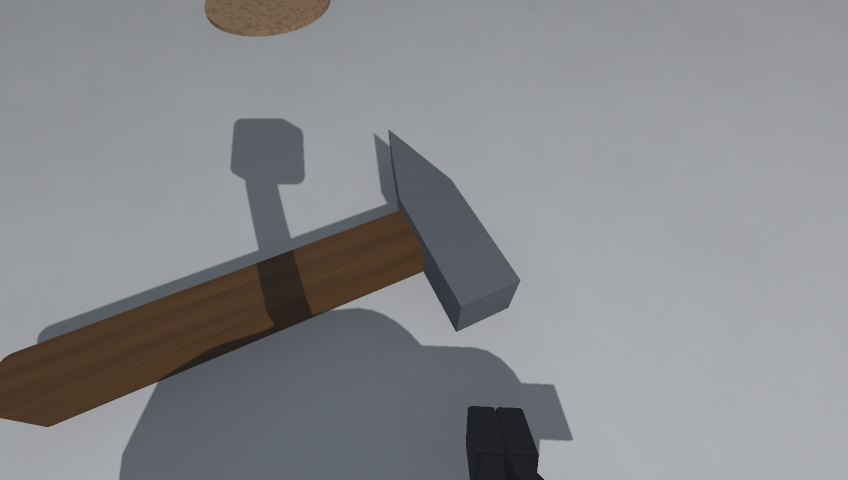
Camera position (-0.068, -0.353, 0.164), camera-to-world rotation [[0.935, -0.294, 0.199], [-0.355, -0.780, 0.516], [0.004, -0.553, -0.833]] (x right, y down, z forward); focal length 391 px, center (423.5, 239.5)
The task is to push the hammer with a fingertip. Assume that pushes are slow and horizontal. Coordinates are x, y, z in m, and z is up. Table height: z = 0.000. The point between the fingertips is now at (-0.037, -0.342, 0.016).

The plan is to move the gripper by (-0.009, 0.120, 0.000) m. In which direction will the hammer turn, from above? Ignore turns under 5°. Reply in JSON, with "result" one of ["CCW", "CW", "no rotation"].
{"result": "CW"}
